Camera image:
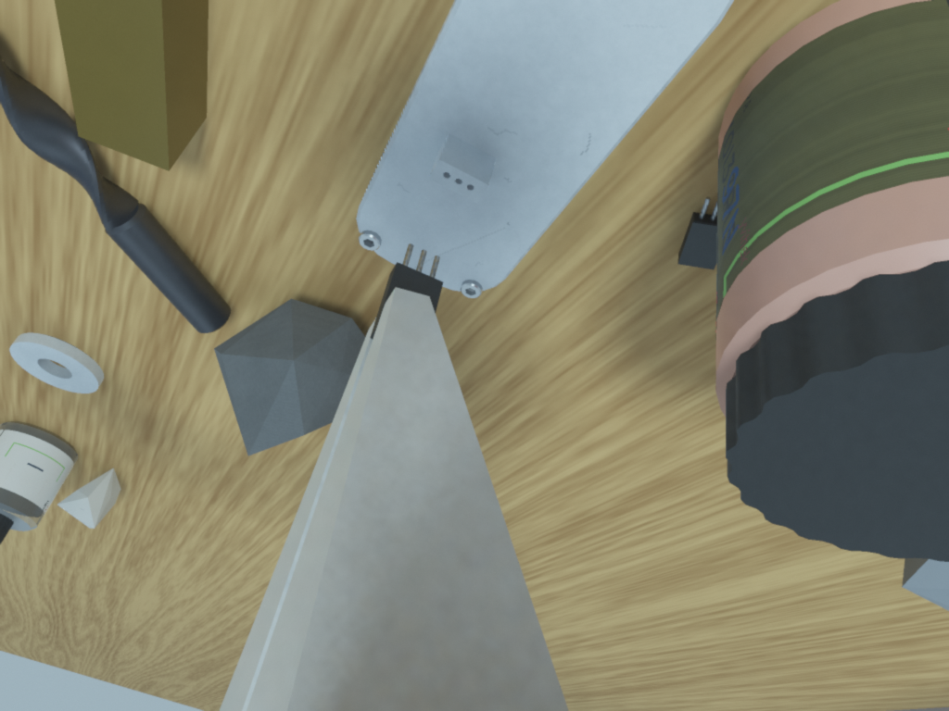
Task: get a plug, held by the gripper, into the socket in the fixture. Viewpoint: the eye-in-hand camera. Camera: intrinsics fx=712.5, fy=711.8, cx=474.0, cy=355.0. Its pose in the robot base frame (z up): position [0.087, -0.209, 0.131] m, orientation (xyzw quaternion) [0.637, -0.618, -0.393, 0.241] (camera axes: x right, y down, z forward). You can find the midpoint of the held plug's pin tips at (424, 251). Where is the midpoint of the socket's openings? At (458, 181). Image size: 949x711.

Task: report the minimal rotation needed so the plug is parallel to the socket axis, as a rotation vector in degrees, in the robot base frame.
[-2, 2, 0]

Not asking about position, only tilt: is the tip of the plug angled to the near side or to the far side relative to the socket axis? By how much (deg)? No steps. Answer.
near side, 2 degrees

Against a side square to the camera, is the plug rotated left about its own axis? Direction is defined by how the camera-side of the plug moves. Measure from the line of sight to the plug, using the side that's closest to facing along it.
no

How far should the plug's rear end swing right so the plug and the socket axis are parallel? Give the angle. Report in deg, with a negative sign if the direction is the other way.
-2

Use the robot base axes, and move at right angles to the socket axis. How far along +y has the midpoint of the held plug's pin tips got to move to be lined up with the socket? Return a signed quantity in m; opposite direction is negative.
-0.002

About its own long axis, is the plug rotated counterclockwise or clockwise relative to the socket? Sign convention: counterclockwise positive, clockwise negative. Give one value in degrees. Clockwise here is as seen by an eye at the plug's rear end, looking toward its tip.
0

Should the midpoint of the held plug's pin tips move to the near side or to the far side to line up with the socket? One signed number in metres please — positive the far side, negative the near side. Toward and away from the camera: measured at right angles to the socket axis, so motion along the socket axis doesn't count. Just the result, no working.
-0.001

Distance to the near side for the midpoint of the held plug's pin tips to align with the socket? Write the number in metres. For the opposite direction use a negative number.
0.001

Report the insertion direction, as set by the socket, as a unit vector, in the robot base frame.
[0.00, 0.00, -1.00]
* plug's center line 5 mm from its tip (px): (418, 273)
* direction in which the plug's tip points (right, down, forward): [0.17, -0.82, 0.55]

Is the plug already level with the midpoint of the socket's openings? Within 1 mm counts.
no
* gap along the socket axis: 0.019 m
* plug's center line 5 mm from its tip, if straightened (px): (417, 272)
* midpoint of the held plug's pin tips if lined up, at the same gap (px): (435, 252)
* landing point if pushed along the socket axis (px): (448, 180)
